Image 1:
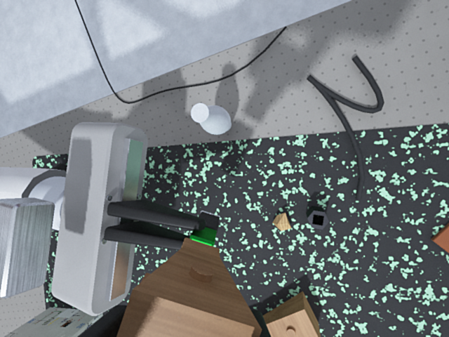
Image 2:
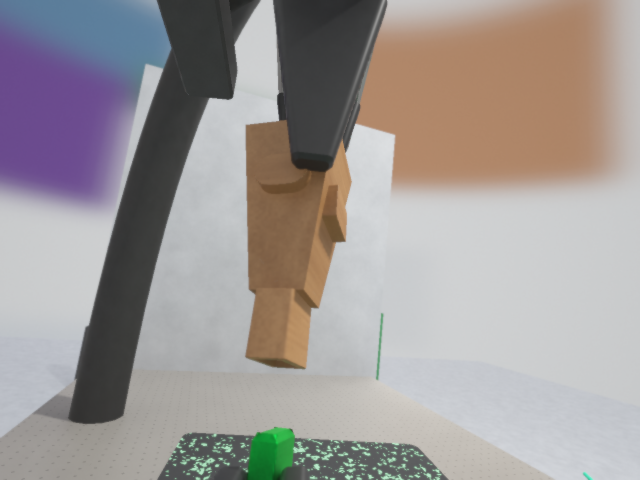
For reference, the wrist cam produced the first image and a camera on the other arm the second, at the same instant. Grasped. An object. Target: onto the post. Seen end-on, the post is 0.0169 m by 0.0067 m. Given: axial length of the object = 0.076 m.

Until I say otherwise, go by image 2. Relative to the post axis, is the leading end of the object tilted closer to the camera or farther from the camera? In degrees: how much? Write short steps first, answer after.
Leading end at (277, 364)
50 mm back along its center line: (296, 213)
If it were straight, that would be at (296, 209)
The difference has a component of 3.5 px farther from the camera
At about 1.33 px/mm, that's 3.5 / 1.33 = 2.6 mm
Its back end leans asin(2.6 / 50) = 3° that way, so its leading end points closer to the camera
=> closer, 3 deg

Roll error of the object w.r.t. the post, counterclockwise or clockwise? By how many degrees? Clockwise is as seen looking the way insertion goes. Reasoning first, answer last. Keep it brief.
Across its leading end, its midline runs from (259, 363) to (297, 365)
Matched to the post, that would run from (258, 362) to (297, 365)
So it's rolled about 2° clockwise
=> clockwise, 2 deg

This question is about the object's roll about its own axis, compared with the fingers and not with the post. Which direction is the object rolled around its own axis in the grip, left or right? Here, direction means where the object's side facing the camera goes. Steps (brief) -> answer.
Across its leading end, its midline runs from (259, 363) to (297, 365)
Square in the fingers, that would run from (257, 362) to (297, 365)
So it's rolled about 18° left
=> left

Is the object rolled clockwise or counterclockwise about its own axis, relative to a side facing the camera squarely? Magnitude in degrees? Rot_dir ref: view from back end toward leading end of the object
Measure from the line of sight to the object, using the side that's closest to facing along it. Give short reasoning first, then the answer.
Across its leading end, its midline runs from (259, 363) to (297, 365)
Square to the camera, that would run from (257, 362) to (297, 366)
So it's rolled about 20° clockwise
=> clockwise, 20 deg

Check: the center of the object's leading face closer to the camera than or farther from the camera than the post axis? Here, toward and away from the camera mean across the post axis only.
farther

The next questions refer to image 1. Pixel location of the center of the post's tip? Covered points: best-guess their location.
(201, 244)

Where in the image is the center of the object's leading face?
(199, 251)

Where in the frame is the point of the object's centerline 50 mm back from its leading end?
(189, 304)

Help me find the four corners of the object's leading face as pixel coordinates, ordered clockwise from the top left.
(185, 237), (219, 248), (213, 266), (179, 255)

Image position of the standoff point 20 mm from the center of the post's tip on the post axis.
(196, 257)

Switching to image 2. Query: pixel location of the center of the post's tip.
(275, 430)

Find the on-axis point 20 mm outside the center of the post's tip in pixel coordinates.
(285, 351)

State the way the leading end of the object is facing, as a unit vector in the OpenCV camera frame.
[-0.08, 0.89, -0.44]

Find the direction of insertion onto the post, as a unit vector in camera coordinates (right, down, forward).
[-0.08, 0.92, -0.39]

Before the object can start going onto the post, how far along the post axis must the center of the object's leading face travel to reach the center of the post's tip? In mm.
16.4 mm

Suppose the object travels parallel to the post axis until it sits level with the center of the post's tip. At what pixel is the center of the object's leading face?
(269, 429)

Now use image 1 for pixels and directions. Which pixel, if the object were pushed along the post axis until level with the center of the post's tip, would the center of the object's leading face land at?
(202, 241)
